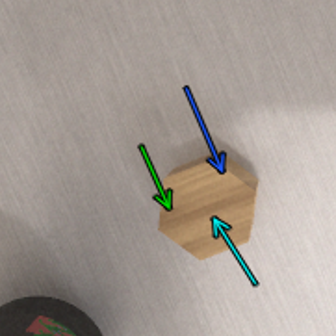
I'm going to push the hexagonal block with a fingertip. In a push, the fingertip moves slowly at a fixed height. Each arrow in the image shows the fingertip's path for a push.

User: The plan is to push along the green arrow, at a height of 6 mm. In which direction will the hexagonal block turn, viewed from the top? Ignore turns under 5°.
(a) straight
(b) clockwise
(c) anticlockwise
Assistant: c
